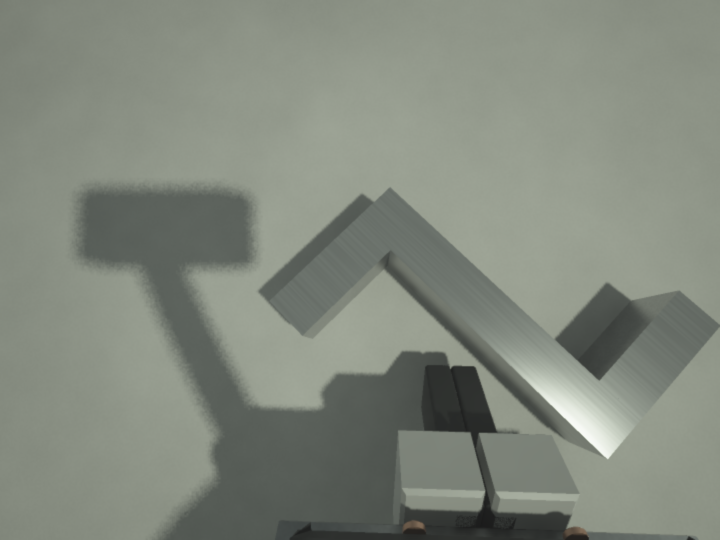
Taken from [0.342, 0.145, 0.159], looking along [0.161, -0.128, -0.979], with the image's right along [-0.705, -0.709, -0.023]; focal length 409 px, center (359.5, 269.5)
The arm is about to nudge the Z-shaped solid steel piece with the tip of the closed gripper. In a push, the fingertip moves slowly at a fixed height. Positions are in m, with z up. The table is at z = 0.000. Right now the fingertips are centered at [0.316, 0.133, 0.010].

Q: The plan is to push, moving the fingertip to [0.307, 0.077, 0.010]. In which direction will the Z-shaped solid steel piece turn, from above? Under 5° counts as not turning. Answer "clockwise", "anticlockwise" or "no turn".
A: anticlockwise
